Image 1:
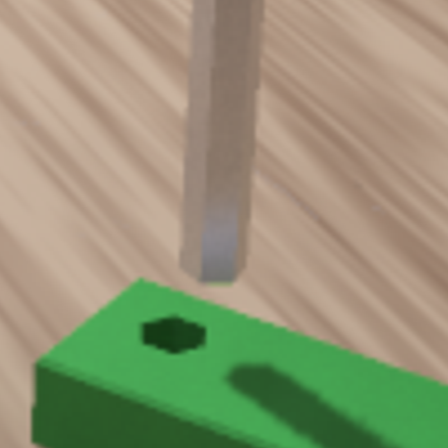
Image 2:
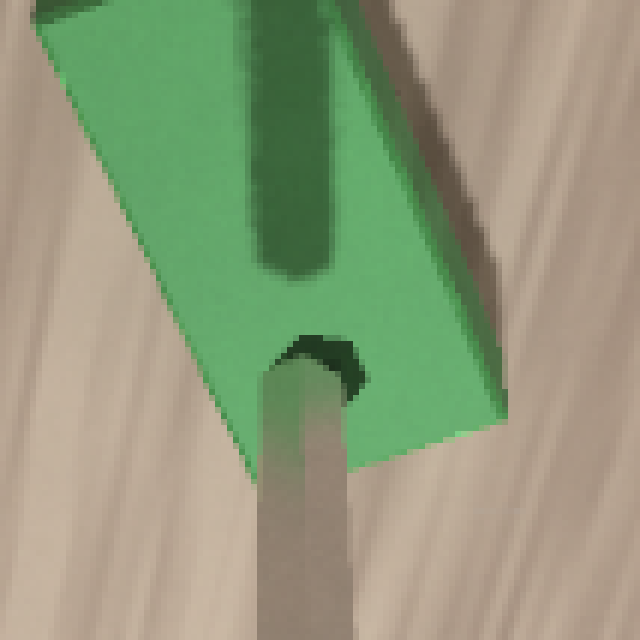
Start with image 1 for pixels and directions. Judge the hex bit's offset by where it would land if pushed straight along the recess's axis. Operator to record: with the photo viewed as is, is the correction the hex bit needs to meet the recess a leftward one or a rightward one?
Leftward
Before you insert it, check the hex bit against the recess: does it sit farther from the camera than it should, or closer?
Closer
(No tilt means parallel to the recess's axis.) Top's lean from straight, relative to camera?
2° toward the camera.
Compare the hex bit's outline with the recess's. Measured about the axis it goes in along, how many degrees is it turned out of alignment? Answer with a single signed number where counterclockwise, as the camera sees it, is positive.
-23 degrees
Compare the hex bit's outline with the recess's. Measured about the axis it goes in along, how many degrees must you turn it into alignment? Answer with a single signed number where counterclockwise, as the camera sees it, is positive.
+23 degrees
